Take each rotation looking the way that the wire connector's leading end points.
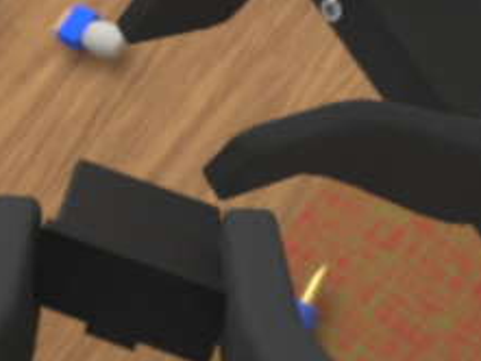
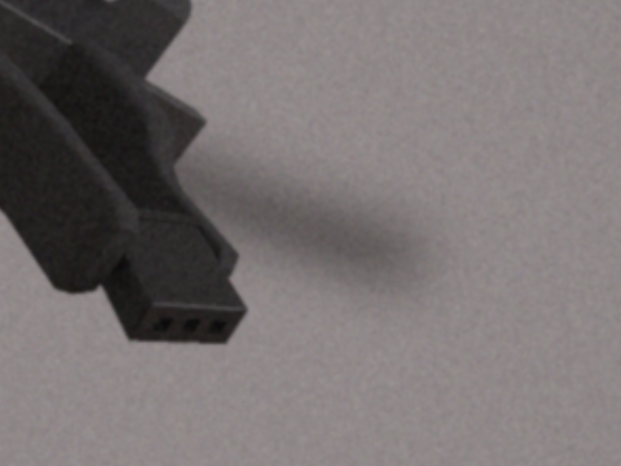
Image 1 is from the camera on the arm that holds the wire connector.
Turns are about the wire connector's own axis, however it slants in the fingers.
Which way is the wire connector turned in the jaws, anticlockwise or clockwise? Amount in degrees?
clockwise, 16°
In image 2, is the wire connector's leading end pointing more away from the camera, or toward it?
toward
